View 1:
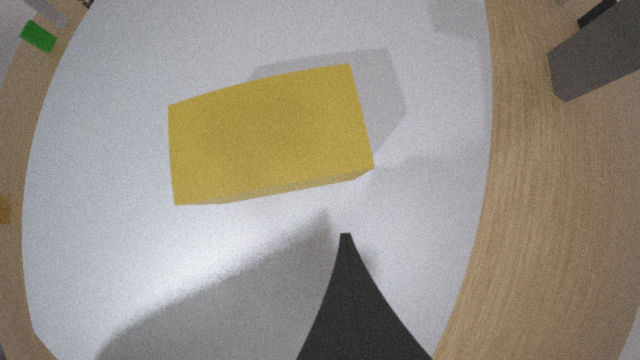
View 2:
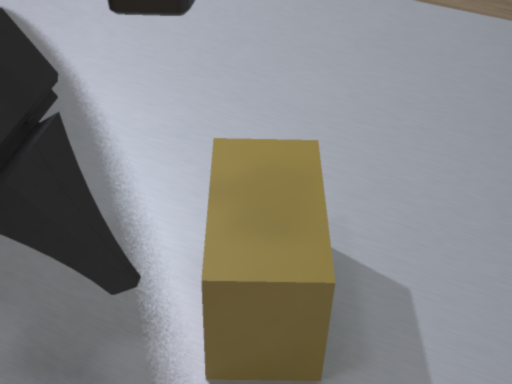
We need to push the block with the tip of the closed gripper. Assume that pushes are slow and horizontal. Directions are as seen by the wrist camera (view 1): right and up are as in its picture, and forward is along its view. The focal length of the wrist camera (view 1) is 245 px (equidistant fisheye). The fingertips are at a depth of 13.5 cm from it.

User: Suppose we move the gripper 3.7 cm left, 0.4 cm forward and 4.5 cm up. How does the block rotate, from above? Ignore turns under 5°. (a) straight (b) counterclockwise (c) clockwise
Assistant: a

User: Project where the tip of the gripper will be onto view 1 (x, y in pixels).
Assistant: (280, 162)

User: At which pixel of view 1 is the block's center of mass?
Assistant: (271, 146)
